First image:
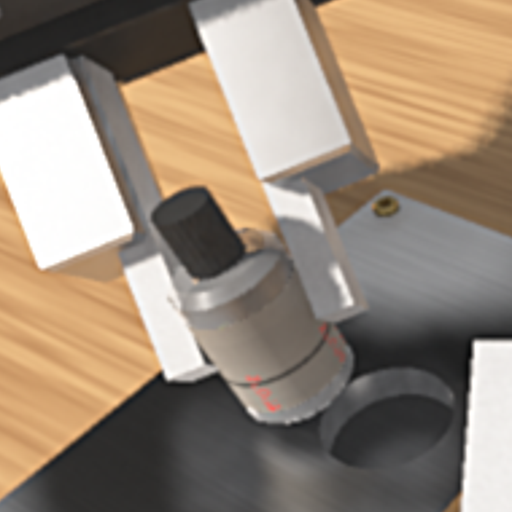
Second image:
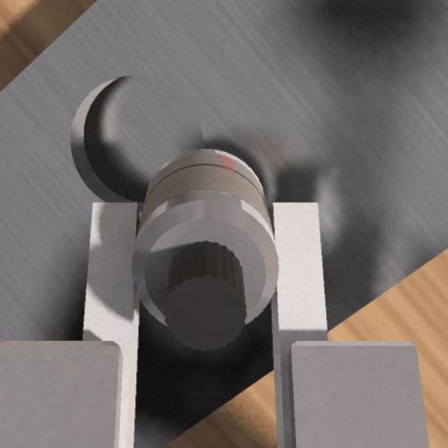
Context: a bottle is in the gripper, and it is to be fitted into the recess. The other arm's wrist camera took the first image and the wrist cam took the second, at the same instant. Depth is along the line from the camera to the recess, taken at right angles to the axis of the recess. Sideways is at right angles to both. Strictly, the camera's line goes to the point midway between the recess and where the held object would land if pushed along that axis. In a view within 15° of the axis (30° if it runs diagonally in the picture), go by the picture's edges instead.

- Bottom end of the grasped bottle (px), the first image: (305,387)
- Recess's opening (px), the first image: (387,416)
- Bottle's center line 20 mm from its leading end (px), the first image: (252,310)
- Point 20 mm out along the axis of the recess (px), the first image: (360,340)
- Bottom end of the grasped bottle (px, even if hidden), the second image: (205,203)
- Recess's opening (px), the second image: (136,145)
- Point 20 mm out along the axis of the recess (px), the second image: (102,164)
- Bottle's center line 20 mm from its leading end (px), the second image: (205,244)
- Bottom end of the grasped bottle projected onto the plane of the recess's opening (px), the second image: (208,199)
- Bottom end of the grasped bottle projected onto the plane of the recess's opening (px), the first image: (310,400)
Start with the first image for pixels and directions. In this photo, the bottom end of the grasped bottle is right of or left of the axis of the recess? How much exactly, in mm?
Left, 11.9 mm
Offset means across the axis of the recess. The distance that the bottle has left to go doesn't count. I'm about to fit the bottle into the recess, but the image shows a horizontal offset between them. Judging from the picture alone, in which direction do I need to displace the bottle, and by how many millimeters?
Right, 11.9 mm.
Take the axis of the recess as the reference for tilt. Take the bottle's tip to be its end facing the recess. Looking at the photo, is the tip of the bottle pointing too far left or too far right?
It's pointing too far right.
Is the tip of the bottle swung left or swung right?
It's swung right.
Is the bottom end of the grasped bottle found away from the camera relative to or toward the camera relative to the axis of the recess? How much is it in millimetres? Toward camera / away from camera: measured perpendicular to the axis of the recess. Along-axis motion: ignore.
Away, 11.5 mm
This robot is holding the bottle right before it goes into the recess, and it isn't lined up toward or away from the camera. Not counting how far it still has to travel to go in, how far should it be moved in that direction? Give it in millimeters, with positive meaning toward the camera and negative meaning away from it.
+11.5 mm
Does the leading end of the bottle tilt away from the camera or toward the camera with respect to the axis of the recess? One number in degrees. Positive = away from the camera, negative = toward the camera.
-7
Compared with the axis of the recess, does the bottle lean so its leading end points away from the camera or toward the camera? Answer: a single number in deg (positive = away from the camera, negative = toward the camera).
-7
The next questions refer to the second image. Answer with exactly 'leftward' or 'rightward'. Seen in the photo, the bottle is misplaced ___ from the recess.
rightward
